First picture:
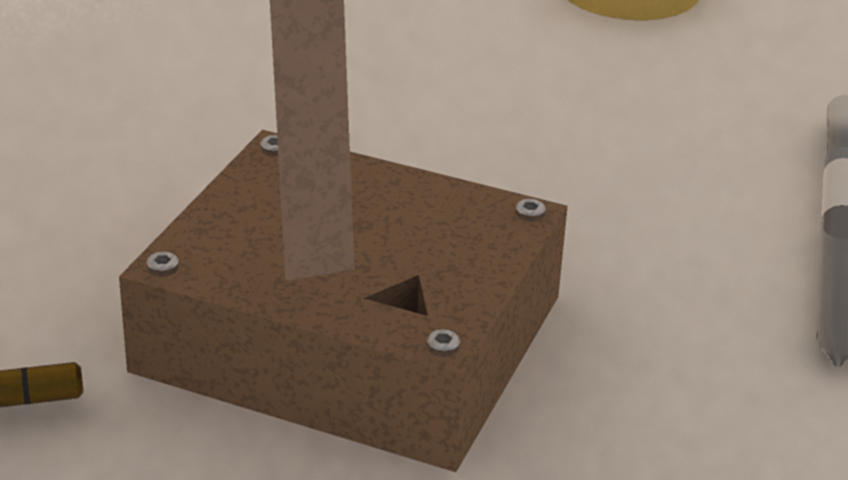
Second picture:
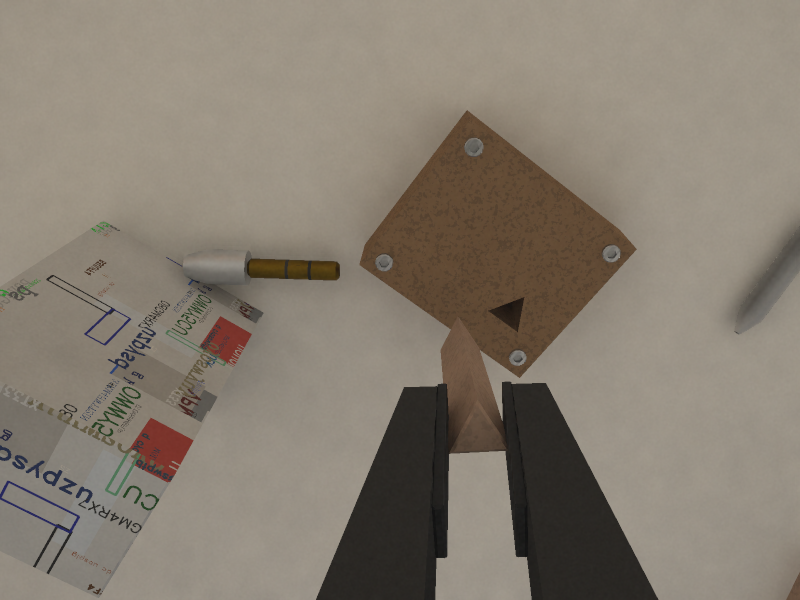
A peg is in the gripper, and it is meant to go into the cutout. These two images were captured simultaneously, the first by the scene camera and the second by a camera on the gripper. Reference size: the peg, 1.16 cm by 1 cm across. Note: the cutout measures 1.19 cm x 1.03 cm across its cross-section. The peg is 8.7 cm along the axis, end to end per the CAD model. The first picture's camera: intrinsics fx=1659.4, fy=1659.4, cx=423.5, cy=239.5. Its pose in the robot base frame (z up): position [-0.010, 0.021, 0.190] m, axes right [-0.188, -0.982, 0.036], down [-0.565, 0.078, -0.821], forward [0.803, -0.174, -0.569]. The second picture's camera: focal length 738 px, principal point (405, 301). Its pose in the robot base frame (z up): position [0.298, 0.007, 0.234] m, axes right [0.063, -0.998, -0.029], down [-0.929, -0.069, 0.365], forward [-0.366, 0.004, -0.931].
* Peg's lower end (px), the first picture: (314, 269)
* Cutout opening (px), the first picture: (403, 296)
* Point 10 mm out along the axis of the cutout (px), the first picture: (405, 248)
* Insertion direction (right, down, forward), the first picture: [-0.04, 0.82, 0.57]
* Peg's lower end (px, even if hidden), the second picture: (459, 337)
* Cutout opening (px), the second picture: (510, 313)
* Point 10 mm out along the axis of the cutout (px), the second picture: (513, 326)
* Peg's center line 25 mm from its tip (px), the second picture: (463, 356)
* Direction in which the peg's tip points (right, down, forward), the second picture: [0.03, -0.16, 0.99]
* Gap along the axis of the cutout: 11 mm
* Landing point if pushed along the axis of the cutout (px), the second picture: (457, 323)
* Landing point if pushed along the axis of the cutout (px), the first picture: (314, 320)
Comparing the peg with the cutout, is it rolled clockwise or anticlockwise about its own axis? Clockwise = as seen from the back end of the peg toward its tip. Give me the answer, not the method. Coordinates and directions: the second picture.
Anticlockwise
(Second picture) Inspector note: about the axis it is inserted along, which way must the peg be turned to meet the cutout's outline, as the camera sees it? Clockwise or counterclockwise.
clockwise
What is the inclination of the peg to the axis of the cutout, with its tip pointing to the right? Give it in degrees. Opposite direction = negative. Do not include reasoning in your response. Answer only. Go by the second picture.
-2
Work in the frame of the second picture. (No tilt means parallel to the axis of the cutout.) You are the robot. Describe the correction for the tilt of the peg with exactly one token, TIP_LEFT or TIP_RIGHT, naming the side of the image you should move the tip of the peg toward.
TIP_RIGHT
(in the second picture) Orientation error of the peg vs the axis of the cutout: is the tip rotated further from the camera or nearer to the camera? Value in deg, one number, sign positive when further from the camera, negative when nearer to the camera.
12
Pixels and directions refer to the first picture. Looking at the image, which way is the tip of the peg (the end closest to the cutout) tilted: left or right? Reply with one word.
right
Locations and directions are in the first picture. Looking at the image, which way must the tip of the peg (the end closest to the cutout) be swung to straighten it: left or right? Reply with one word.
left
